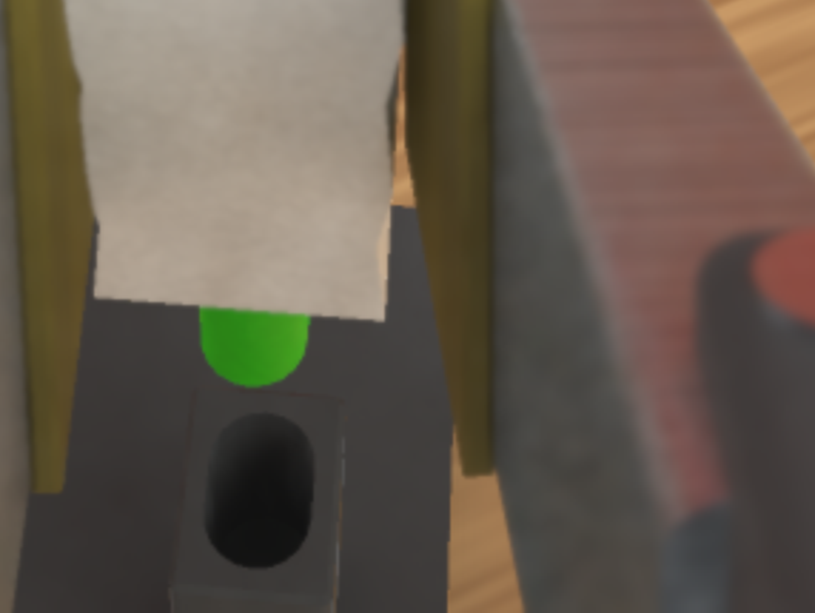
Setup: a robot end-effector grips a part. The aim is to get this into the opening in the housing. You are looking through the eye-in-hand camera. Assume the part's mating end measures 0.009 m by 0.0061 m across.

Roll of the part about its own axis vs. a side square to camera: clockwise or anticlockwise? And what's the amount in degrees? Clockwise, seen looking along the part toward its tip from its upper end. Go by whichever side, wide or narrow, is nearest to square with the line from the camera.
Clockwise, 7°
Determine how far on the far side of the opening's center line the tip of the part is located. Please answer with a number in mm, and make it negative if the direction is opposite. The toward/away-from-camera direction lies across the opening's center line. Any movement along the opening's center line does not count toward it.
4.9
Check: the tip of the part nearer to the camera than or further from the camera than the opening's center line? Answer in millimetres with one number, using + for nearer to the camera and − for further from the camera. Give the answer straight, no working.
-4.9
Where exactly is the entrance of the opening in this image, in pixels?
(259, 488)
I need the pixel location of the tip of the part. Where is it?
(256, 314)
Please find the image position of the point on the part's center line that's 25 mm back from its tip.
(251, 70)
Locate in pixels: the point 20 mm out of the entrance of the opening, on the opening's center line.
(256, 329)
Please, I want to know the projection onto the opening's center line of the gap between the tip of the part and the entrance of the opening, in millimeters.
12.0 mm
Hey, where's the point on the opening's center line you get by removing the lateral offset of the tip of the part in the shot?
(257, 398)
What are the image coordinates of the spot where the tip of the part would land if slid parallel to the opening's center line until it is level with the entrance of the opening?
(258, 408)
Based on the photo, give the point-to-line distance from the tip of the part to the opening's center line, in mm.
4.9 mm
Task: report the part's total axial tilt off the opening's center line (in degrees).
0°
